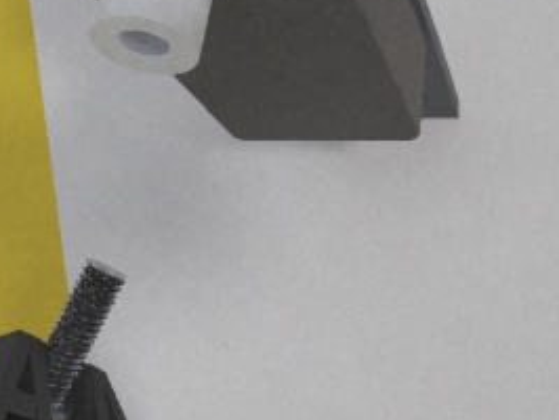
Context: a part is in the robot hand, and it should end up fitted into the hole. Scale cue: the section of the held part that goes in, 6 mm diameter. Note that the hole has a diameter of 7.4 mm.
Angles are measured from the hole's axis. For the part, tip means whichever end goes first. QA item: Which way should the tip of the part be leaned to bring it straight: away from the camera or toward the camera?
The tip should be leaned 17° away from the camera.
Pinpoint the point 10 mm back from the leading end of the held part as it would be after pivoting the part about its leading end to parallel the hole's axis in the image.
(86, 344)
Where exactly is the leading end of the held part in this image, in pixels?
(107, 267)
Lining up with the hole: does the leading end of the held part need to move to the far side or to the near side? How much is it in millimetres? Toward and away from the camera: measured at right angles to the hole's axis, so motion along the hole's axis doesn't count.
Far side, 1 mm
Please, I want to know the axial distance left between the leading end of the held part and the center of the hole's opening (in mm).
32 mm
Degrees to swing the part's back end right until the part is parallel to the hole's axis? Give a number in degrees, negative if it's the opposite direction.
+11
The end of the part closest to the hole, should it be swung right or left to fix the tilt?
It should be swung left.
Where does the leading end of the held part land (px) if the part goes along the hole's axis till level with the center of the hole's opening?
(163, 50)
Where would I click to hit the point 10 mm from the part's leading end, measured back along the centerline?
(72, 336)
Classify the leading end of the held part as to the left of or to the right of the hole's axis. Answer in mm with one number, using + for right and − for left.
+3
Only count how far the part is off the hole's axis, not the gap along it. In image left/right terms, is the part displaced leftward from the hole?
No
